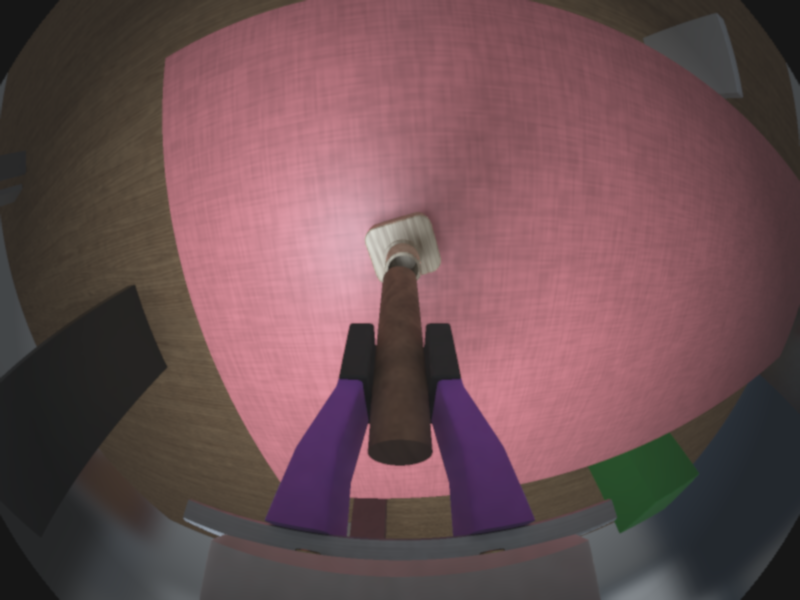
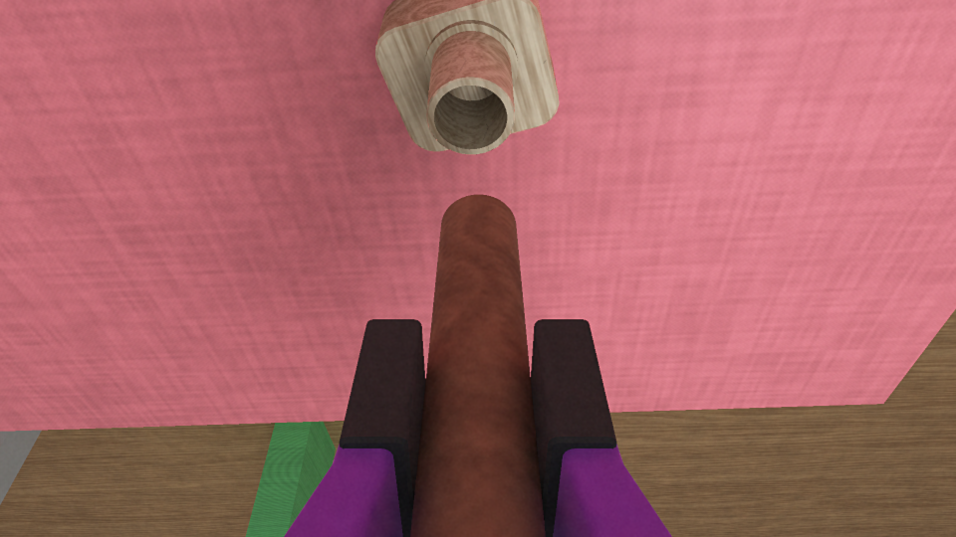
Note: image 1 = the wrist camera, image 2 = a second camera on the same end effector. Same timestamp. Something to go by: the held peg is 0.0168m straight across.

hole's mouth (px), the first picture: x=403, y=270
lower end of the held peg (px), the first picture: x=399, y=281
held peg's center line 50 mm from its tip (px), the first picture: x=399, y=355
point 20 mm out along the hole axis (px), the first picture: x=403, y=281
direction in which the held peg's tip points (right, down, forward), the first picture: [0.00, -0.56, 0.83]
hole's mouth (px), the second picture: x=470, y=118
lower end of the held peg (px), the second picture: x=478, y=227
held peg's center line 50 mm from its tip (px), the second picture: x=478, y=394
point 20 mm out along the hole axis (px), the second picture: x=469, y=164
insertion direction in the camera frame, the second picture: [0.00, -0.71, 0.70]
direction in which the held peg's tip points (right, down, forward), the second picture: [0.00, -0.58, 0.82]
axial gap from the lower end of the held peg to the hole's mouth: 36 mm
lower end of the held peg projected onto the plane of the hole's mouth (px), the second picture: x=478, y=137
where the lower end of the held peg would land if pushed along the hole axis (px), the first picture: x=399, y=261
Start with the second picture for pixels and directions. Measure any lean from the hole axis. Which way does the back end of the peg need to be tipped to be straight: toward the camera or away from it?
The back end needs to be tipped away from the camera.
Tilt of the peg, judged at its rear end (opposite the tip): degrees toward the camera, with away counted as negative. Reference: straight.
10.2°
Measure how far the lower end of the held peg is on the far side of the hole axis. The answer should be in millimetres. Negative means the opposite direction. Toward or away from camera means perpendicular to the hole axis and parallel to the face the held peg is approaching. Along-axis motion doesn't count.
6
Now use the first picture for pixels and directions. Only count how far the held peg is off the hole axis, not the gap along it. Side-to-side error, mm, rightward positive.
-2 mm
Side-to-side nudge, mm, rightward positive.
2 mm
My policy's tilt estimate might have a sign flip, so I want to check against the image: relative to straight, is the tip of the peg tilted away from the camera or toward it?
The tip is tilted toward the camera.
